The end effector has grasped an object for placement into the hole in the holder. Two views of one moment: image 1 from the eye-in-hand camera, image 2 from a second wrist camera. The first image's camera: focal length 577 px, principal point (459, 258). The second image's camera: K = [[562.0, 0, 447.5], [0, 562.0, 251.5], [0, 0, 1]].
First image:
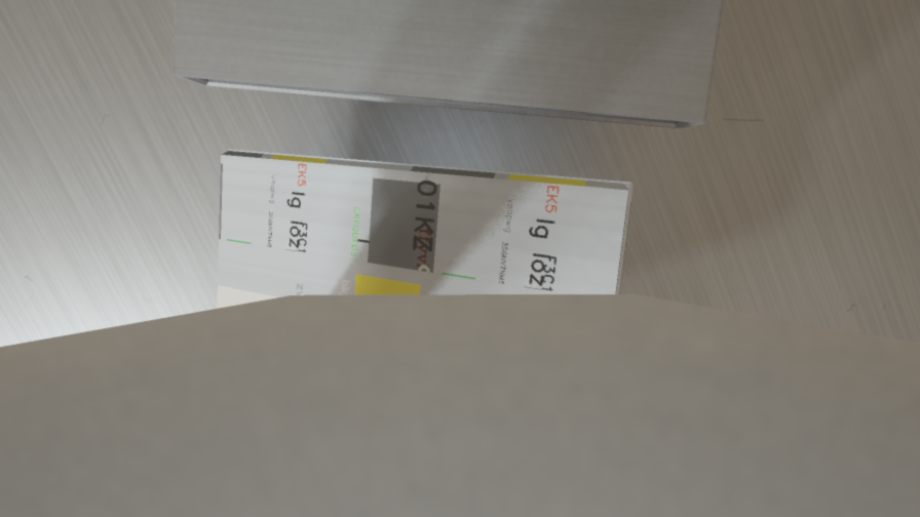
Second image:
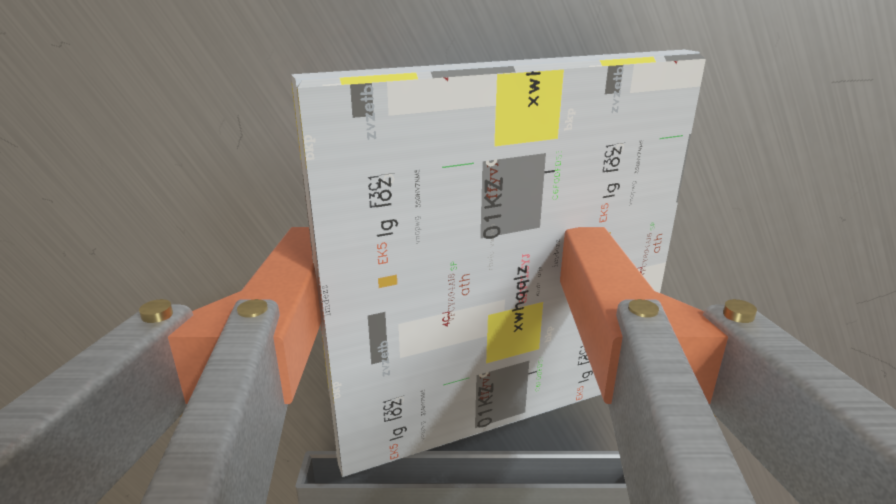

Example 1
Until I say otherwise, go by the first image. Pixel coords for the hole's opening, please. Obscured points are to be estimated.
(442, 103)
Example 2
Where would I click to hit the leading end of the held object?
(403, 163)
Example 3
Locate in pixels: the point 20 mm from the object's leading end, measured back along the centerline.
(396, 267)
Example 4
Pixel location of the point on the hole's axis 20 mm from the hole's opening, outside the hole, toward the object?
(433, 216)
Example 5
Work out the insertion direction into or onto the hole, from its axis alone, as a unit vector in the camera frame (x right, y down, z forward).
[0.09, -0.99, -0.14]
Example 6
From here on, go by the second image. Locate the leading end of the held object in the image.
(502, 419)
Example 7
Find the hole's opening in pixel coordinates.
(476, 468)
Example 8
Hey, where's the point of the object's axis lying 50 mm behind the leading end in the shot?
(512, 242)
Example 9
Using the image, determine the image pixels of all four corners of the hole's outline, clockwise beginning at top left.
(311, 456), (640, 456), (650, 481), (304, 481)
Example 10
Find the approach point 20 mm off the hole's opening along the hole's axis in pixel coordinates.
(478, 408)
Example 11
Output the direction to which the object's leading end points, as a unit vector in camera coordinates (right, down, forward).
[0.00, 0.89, 0.45]
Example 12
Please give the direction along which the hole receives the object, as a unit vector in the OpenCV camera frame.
[0.00, 0.89, 0.45]
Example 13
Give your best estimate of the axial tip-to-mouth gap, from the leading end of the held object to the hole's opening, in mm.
11.0 mm
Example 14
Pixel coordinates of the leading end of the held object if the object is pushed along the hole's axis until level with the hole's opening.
(500, 450)
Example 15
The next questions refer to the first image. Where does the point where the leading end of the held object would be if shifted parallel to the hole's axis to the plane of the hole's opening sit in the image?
(407, 104)
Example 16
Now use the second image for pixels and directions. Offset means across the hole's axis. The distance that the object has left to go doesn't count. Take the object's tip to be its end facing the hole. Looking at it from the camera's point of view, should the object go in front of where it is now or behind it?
front
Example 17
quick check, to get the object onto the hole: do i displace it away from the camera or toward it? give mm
toward the camera, 6.6 mm
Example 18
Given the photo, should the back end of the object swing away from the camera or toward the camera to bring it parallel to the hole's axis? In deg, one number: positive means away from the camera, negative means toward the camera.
0
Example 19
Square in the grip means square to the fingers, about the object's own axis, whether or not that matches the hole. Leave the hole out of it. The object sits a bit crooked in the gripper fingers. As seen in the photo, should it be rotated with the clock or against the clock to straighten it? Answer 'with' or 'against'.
with
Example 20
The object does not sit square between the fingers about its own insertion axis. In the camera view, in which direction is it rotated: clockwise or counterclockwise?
Counterclockwise
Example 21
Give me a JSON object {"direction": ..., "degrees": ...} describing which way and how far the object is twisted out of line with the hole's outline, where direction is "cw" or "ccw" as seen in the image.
{"direction": "ccw", "degrees": 23}
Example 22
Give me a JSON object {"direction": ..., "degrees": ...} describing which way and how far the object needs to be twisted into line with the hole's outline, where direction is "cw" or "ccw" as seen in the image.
{"direction": "cw", "degrees": 23}
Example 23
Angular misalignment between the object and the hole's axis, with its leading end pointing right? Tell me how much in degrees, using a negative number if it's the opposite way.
0
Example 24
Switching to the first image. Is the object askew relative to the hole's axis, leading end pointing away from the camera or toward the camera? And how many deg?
0°
